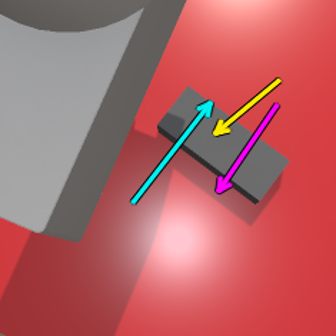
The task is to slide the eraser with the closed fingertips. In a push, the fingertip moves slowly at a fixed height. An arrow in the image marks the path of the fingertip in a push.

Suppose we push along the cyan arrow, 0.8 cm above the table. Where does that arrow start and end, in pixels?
From [133, 201] to [210, 103]

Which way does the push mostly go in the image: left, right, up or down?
up

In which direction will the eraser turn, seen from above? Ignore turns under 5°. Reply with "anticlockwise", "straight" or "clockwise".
clockwise
